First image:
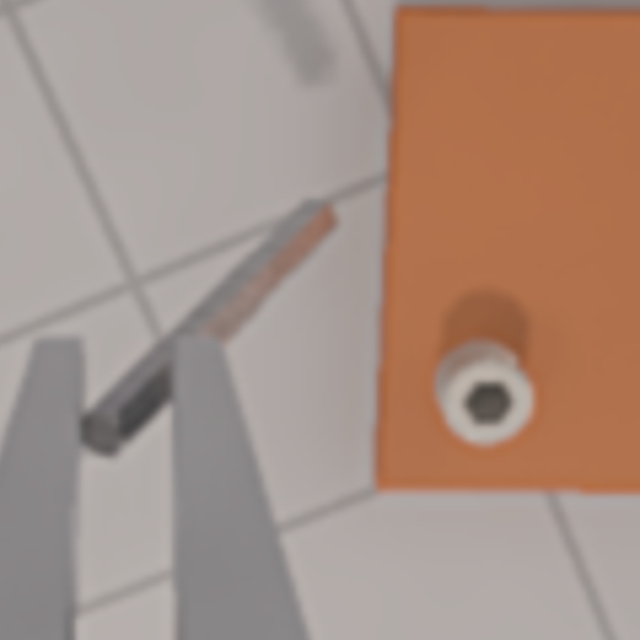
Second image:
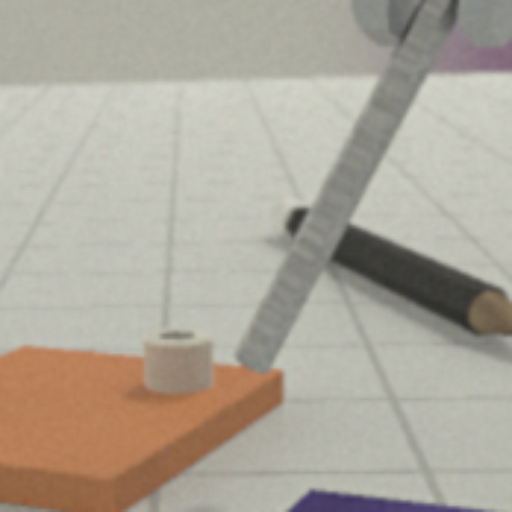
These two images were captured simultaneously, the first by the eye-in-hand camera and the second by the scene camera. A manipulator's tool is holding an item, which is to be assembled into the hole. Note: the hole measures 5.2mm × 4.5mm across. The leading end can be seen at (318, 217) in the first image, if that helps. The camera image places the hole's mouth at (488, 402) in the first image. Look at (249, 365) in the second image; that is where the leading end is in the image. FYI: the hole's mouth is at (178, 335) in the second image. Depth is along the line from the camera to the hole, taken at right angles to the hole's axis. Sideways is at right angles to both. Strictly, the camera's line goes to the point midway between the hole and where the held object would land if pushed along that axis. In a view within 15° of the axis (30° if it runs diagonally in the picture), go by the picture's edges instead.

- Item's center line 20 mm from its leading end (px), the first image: (237, 298)
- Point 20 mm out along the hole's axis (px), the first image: (523, 471)
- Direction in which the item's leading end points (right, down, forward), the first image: [0.43, -0.40, 0.81]
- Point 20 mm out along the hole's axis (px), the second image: (175, 178)
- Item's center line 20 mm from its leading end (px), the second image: (334, 205)
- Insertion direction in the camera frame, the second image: [0.03, 0.95, 0.31]
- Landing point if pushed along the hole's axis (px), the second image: (249, 384)
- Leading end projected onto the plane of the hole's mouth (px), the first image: (316, 211)
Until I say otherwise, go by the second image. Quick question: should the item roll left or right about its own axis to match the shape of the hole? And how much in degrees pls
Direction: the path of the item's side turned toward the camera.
Can't tell exactly from this view: somewhere between 16.0° left and 14.0° right. A closer look or another angle would help.
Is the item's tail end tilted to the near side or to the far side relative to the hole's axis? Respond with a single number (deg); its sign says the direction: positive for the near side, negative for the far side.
+1.4
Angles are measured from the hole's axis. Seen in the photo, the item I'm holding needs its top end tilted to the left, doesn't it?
Yes
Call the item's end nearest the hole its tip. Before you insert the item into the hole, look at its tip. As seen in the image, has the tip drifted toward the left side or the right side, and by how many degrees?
The left side, 27.0 degrees
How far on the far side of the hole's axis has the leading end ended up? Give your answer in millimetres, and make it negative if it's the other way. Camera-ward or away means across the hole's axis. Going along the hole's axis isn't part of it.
-24.7
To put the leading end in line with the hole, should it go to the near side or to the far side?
Far side
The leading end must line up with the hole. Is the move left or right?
Left
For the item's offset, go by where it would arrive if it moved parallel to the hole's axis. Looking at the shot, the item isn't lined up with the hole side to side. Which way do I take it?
Left
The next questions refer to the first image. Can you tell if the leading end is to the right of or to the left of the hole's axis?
Left
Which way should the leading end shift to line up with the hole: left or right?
Right
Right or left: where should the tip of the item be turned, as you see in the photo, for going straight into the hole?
left
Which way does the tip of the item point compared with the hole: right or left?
Right
